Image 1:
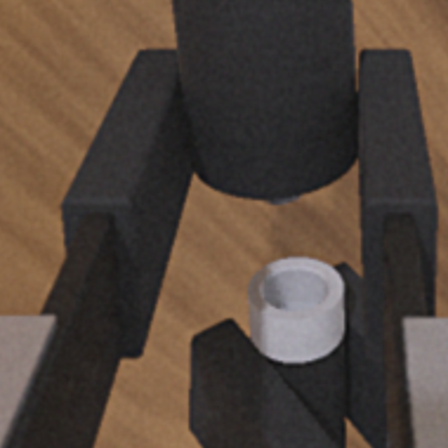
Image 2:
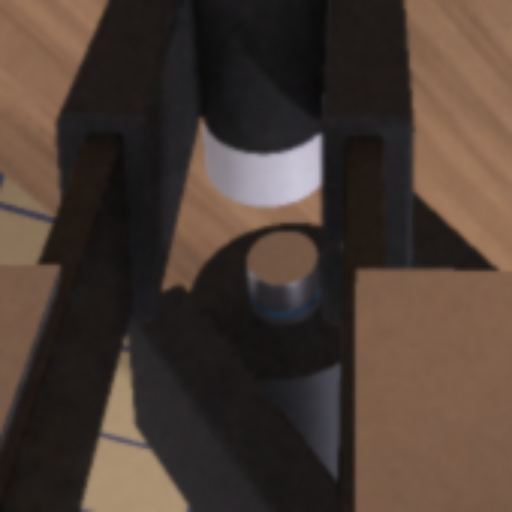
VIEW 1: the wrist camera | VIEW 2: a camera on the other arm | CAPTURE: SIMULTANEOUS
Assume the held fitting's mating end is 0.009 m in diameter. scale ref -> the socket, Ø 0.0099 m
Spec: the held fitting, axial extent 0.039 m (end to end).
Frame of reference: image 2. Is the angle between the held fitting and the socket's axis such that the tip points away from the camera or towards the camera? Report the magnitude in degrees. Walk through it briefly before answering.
Tip at x=282, y=257
30 mm back along its center line: x=298, y=424
If it were straight, that would be at x=287, y=422
The difference has a component of 3.4 px towards the camera
At about 6.72 px/mm, that's 3.4 / 6.72 = 0.5 mm
Its rear end leans asin(0.5 / 30) = 1° that way, so its tip points away from the camera
Final answer: 1° away

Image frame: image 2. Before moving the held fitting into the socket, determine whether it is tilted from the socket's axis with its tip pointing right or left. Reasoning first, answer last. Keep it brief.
Tip at x=282, y=257
30 mm back along its center line: x=298, y=424
If it were straight, that would be at x=287, y=422
The difference has a component of 11.6 px right
At about 7.52 px/mm, that's 11.6 / 7.52 = 1.5 mm
Its rear end leans asin(1.5 / 30) = 3° that way, so its tip points left
Final answer: left

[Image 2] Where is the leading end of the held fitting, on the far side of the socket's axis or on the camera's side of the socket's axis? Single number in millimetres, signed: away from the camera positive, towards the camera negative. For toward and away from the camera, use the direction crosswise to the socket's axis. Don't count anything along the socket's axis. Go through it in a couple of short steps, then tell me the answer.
Image 2: tip at x=282, y=257, socket at x=268, y=160
Image 1: tip at x=278, y=187, socket at x=295, y=287
Let g be the gap along the axis, d the offset away from image 2's camera, and s the offset to the right in image 2
s ≈ 1.3 mm
In image 2 it looks 11.5 mm out along the axis: 0.74 g - 0.68 d = 11.5
In image 1 it looks 13.9 mm out along the axis: 0.8 g + 0.53 d - 0.29 s = 13.9
Solving: g = 16.9 mm, d = 1.5 mm
Final answer: +1.5
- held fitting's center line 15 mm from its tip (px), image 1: x=271, y=97
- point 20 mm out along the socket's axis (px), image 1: x=290, y=170
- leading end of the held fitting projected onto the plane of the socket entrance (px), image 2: x=279, y=150
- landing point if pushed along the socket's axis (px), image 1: x=283, y=285

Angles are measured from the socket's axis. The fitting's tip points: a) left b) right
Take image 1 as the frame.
b
